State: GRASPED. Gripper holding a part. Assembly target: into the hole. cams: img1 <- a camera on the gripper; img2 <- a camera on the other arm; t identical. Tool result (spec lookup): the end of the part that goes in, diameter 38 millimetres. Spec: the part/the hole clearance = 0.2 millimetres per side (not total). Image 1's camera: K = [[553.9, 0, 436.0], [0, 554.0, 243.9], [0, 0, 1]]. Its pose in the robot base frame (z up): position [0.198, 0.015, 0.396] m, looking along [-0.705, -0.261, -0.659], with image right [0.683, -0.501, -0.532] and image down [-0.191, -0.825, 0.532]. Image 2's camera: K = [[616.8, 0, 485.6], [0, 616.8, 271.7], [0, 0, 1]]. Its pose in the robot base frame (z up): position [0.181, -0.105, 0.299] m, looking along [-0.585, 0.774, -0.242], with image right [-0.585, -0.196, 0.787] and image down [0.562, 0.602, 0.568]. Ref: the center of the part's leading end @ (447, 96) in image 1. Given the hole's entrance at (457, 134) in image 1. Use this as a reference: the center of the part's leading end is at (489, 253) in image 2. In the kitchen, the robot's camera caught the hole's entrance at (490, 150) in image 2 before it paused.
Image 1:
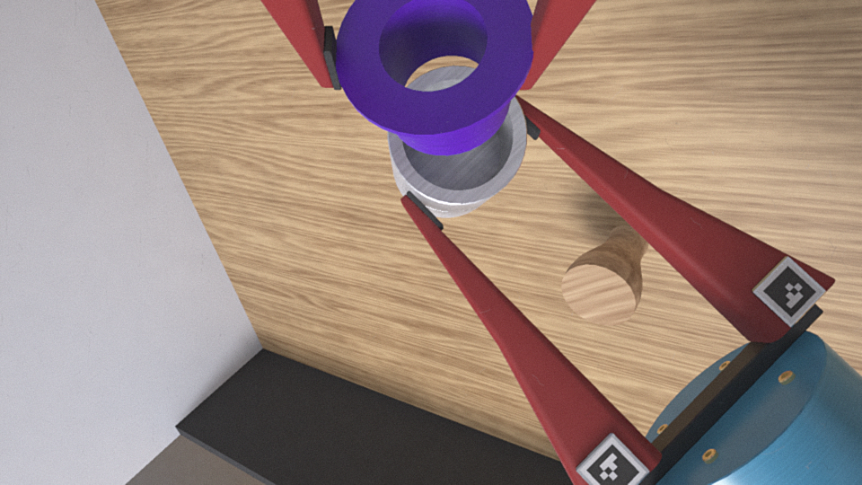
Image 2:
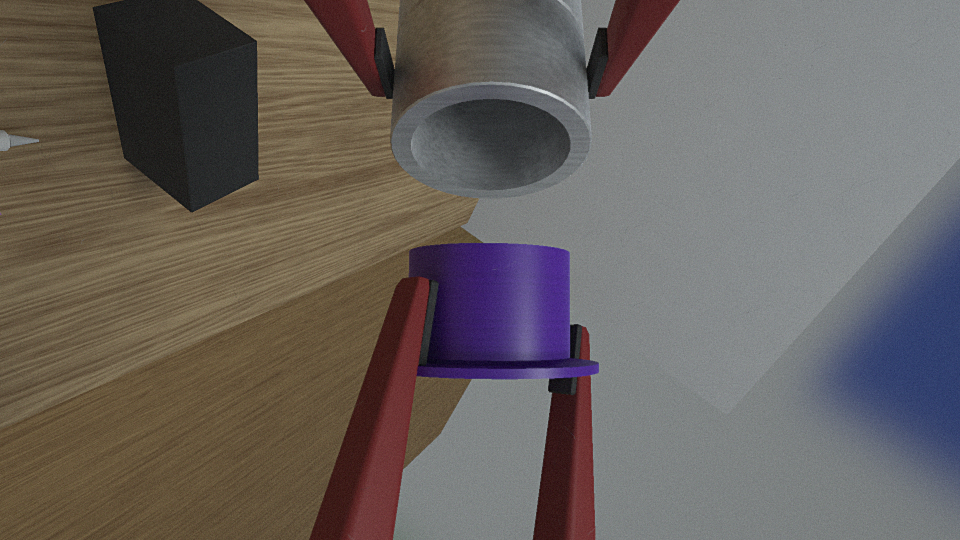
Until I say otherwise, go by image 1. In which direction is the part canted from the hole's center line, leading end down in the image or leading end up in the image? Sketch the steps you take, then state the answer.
Leading end at (447, 96)
20 mm back along its center line: (436, 58)
If it were straight, that would be at (452, 74)
The difference has a component of 17.2 px up in the image
At about 3.75 px/mm, that's 17.2 / 3.75 = 4.6 mm
Its tail end leans asin(4.6 / 20) = 13° that way, so its leading end points down in the image
So: down
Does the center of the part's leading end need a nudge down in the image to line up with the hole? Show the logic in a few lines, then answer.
Leading end at (447, 96), hole at (457, 134)
Gap along the axis ≈ 23.7 mm
Pushed straight in, it lands at (442, 117)
Its miss has a component of 17.3 px up in the image
Scale that way ≈ 2.9 px/mm
Offset = 17.3 / 2.9 = 6.0 mm
So: yes
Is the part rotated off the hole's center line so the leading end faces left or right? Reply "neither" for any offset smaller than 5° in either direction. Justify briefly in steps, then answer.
Leading end at (447, 96)
20 mm back along its center line: (436, 58)
If it were straight, that would be at (452, 74)
The difference has a component of 15.6 px left
At about 3.78 px/mm, that's 15.6 / 3.78 = 4.1 mm
Its tail end leans asin(4.1 / 20) = 12° that way, so its leading end points right
So: right
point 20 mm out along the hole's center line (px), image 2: (490, 224)
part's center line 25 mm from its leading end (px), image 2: (488, 358)
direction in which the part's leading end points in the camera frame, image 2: [0.01, -1.00, 0.08]
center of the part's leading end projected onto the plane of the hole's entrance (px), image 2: (489, 167)
